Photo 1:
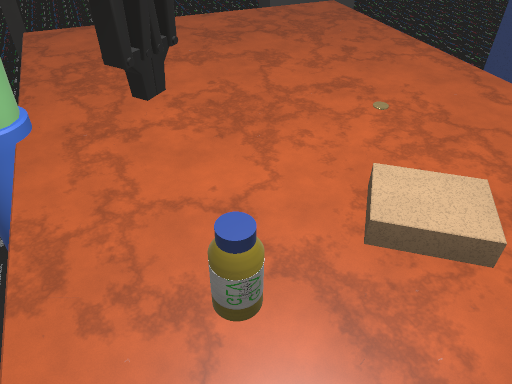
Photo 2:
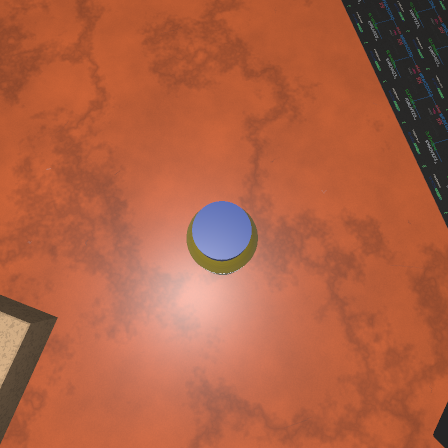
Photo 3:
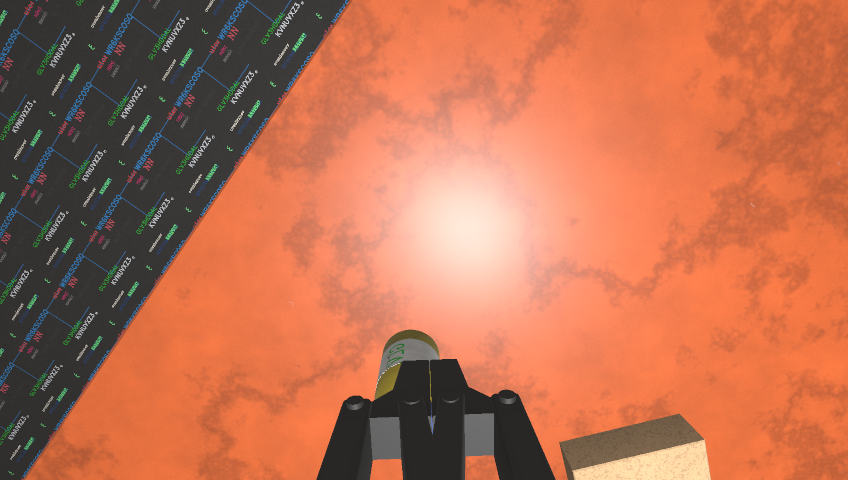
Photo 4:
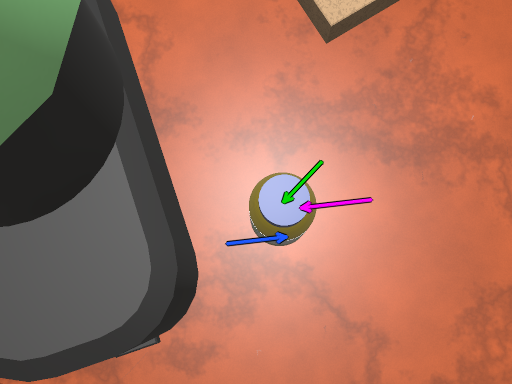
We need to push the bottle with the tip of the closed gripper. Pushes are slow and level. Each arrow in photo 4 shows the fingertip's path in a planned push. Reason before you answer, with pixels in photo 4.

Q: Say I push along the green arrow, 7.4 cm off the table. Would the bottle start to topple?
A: Center of mass: (281, 210)
Path: (321, 162) to (283, 201)
The push is 7.4 cm up, and the edge of the base is 2.0 cm past the center of mass.
Tipping takes table friction over about 0.3, and most tables have more.
Answer: Yes
